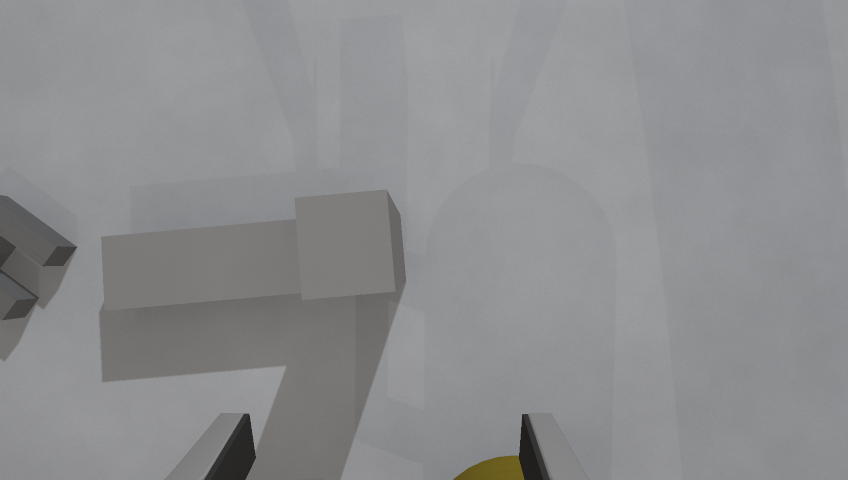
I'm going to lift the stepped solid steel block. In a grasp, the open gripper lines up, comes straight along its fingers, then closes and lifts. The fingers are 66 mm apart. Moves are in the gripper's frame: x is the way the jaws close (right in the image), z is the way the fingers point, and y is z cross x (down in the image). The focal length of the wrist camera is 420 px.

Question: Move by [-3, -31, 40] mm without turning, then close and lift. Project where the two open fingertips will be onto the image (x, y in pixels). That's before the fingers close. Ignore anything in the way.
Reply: [280, 261] and [488, 261]

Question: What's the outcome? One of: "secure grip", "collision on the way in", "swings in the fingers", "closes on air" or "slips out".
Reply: secure grip

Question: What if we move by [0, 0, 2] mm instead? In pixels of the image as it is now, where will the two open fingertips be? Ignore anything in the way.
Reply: [256, 429] and [518, 430]

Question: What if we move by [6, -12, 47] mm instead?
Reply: [318, 307] and [509, 306]
